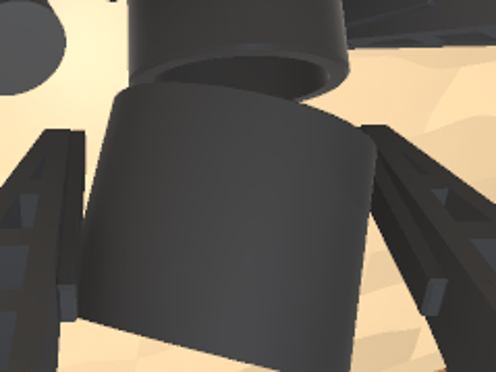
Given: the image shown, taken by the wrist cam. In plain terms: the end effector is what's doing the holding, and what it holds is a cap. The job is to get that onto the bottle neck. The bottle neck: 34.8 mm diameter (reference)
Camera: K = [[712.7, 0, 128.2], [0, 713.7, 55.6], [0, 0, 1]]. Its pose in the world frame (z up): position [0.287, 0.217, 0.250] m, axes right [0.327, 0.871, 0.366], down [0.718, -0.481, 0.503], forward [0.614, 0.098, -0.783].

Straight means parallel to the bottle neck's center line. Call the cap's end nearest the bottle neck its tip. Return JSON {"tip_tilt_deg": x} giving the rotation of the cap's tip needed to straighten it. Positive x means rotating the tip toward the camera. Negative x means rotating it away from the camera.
{"tip_tilt_deg": 3}

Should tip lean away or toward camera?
toward

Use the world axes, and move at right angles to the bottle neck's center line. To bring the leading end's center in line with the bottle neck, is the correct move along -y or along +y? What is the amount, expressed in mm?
+y, 0.2 mm

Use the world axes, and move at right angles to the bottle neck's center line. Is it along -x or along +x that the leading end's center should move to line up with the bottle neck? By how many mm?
+x, 2.3 mm

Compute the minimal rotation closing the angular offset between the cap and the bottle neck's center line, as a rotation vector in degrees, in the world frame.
[-11, 1, 8]

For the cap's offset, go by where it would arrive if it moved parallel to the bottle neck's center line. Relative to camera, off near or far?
Near

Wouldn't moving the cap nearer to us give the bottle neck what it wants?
No
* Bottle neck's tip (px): (237,84)
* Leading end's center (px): (240,128)
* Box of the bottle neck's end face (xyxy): [132, 50, 346, 111]
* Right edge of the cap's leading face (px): (375,153)
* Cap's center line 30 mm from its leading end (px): (201,335)
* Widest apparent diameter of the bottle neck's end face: 213 px
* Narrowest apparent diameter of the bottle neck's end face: 60 px
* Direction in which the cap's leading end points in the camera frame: [0.23, -0.92, 0.32]
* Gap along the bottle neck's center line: 7.8 mm
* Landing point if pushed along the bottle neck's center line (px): (237,80)
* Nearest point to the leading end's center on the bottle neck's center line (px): (240,132)
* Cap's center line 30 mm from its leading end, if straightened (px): (254,341)
